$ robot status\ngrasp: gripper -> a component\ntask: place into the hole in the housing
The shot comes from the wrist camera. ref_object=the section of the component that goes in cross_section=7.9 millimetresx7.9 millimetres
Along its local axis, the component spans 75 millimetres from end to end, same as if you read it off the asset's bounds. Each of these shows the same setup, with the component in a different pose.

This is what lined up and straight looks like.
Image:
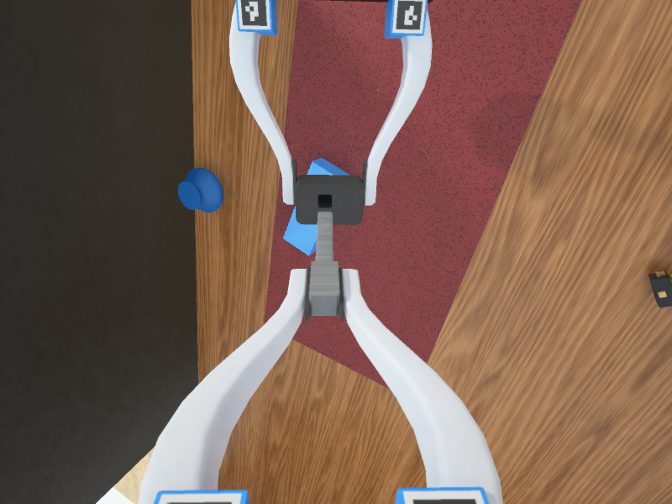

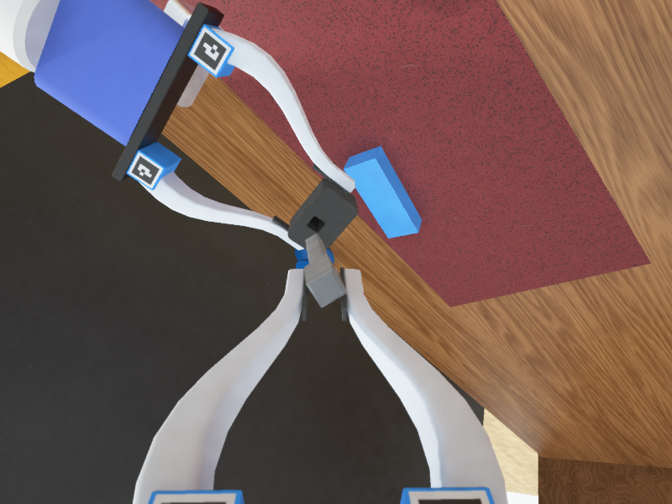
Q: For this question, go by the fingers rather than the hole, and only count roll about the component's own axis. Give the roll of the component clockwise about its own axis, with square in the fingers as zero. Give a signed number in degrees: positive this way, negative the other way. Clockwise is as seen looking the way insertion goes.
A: -30.8

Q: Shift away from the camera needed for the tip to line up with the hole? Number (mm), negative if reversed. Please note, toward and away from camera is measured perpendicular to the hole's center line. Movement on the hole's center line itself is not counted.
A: -2.0

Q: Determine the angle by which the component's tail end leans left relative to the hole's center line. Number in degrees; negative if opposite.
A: -4.2

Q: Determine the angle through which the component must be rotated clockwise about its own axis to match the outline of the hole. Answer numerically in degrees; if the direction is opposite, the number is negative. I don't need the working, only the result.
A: -23.2

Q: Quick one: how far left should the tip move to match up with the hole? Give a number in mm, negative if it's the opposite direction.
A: -0.3
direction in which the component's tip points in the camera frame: [-0.11, -0.25, 0.96]
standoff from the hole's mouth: 18.4 mm

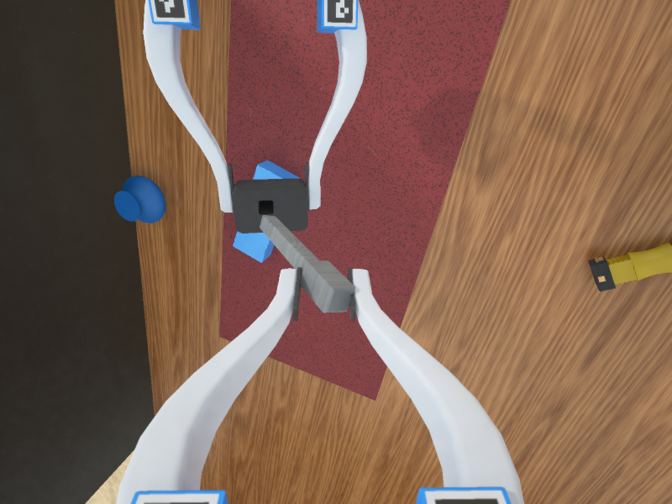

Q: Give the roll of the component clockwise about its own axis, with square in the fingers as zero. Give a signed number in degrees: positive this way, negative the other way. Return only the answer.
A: 18.4

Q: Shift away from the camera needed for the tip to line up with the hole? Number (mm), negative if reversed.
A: -1.8

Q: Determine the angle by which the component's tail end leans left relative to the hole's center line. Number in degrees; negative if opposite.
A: -21.3

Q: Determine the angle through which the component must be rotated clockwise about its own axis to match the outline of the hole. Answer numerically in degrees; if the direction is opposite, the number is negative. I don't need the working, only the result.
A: -18.3

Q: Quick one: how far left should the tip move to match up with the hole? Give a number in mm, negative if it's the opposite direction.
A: 1.3
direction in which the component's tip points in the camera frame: [-0.50, -0.45, 0.74]
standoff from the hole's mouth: 15.6 mm

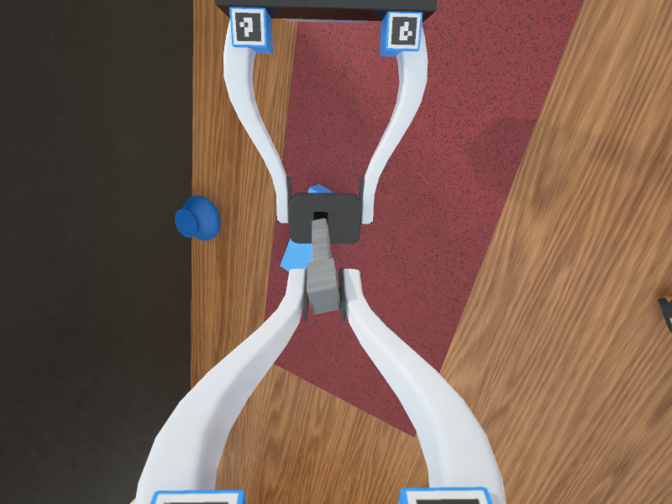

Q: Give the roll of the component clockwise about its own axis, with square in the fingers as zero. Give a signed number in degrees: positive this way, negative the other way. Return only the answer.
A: -11.8

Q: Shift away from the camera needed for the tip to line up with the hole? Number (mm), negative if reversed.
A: 0.0

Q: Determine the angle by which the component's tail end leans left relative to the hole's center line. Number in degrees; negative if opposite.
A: -2.0

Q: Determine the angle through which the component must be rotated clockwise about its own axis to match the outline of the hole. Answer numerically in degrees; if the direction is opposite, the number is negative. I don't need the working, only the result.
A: 11.8

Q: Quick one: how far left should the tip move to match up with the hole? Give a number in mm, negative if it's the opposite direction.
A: 0.0
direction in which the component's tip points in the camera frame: [-0.06, -0.43, 0.90]
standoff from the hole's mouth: 11.2 mm

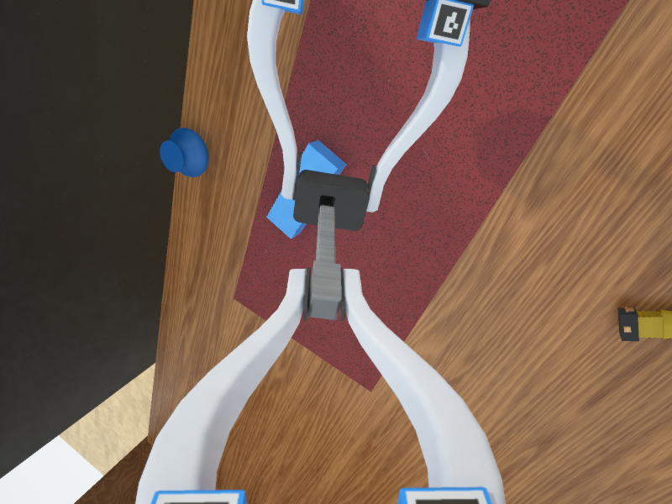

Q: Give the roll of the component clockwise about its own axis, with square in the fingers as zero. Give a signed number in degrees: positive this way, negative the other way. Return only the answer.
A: 9.0

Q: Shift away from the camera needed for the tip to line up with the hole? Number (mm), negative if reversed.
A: 0.2

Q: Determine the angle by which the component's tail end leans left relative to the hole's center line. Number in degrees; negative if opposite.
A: 0.0

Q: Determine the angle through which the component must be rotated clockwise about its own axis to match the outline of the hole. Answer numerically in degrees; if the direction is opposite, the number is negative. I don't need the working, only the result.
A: 0.0

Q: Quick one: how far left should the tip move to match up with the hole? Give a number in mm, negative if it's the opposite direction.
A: 0.0
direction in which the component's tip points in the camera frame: [-0.01, -0.56, 0.83]
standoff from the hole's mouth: 11.9 mm

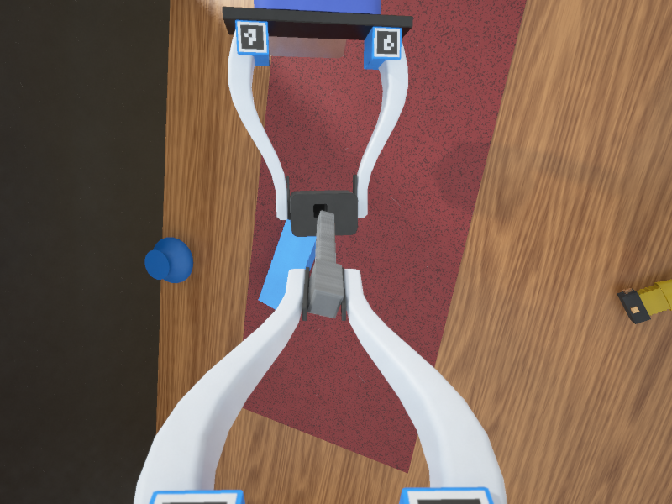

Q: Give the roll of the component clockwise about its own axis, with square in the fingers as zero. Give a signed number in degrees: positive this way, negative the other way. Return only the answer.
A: 15.7

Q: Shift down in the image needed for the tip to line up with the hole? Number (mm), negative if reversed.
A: 0.0

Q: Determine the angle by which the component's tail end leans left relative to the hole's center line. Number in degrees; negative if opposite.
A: 7.0

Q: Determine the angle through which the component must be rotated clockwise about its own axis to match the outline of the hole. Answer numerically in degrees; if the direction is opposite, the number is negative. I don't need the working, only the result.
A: -15.7

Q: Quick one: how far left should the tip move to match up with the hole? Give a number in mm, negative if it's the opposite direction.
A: 0.0
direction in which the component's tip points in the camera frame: [-0.02, -0.50, 0.86]

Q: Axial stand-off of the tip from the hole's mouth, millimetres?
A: Hard to tell when looking along the axis: about 21 to 45 mm. A look from the side would help.

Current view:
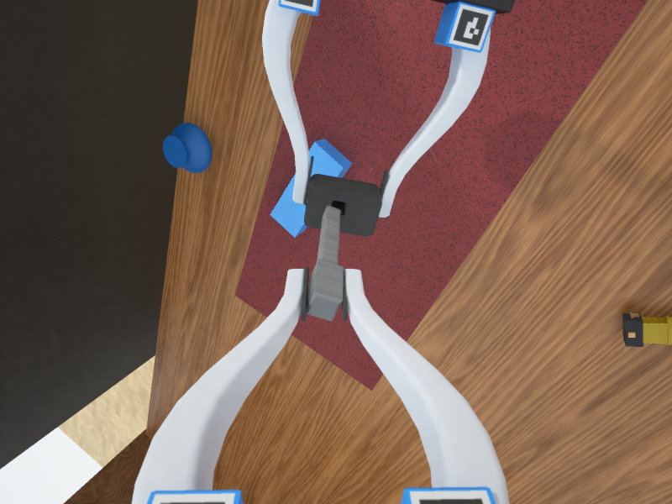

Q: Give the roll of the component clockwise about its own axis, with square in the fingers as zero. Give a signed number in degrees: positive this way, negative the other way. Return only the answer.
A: 19.9

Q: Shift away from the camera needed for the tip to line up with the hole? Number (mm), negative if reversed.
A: 0.8

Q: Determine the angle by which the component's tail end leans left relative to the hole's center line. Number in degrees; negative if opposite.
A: 2.1

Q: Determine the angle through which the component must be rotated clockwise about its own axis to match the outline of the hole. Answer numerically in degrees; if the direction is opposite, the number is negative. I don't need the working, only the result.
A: -10.0

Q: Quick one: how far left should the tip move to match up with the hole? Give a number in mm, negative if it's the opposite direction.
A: -3.9
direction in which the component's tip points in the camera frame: [0.03, -0.55, 0.83]
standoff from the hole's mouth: 7.4 mm

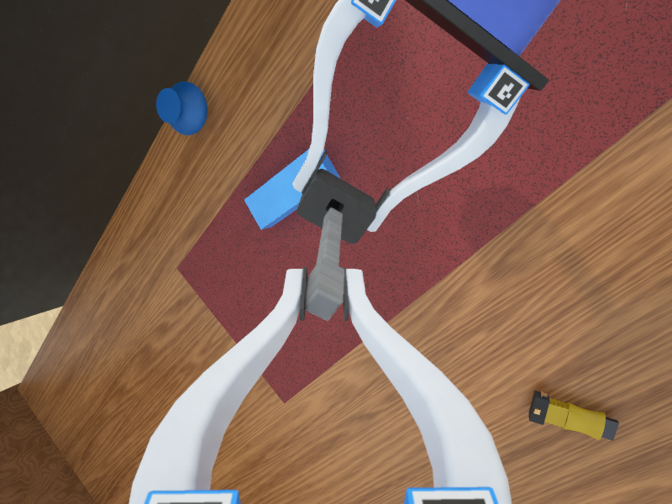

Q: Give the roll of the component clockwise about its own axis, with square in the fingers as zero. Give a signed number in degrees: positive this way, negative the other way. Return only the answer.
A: 29.6

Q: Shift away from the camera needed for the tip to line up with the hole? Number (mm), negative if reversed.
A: 0.1

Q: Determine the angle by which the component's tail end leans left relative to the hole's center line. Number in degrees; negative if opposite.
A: -0.1

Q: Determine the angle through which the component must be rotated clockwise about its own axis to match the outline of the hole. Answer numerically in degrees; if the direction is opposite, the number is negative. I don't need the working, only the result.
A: 0.0

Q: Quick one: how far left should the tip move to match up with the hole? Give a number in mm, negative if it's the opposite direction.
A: -0.2
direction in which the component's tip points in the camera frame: [0.05, -0.52, 0.85]
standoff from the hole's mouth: 11.4 mm
